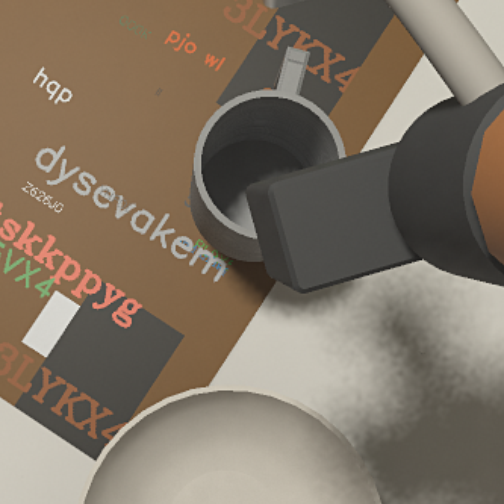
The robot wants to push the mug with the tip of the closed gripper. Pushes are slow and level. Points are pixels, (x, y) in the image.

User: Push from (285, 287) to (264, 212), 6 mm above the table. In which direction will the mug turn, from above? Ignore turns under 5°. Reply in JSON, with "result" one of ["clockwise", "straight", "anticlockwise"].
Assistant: {"result": "straight"}
